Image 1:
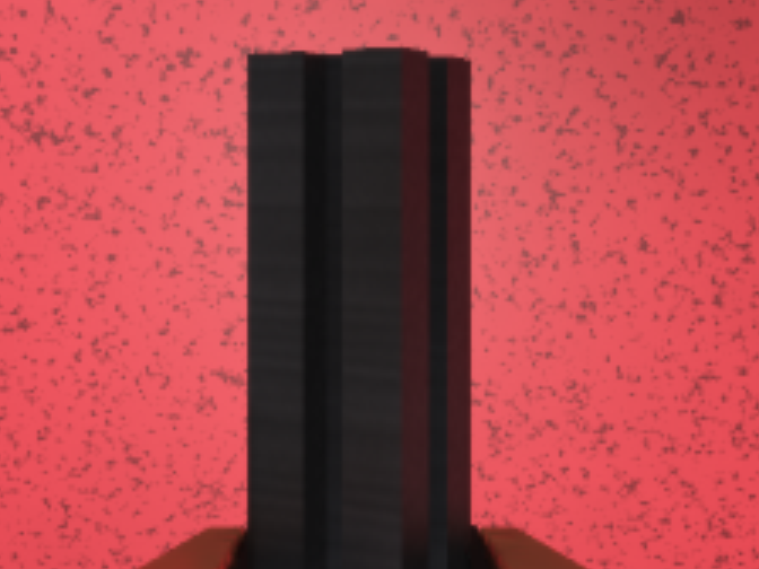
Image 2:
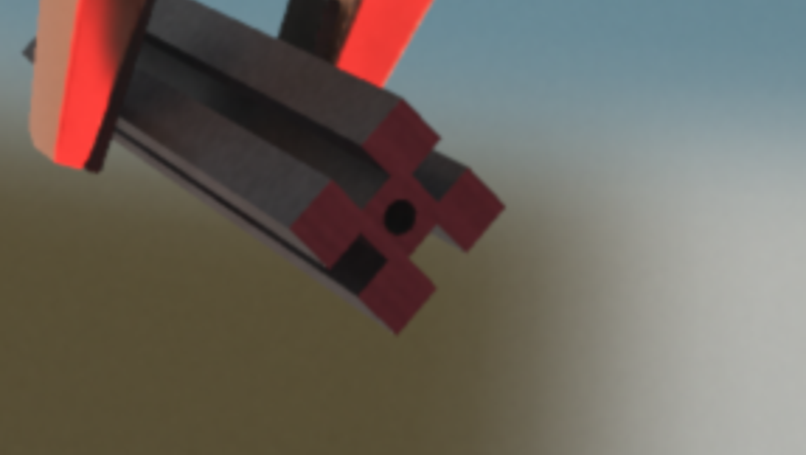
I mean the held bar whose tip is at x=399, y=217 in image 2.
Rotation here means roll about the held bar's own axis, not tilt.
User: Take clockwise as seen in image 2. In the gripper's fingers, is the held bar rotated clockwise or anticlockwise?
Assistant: clockwise

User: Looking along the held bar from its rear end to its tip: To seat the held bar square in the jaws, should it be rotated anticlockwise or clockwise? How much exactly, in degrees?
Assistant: clockwise, 27 deg
